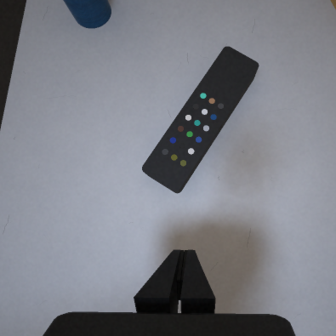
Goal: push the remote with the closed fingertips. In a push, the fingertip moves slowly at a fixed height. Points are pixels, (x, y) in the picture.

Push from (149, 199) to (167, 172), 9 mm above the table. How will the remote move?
It slides along with almost no turn.
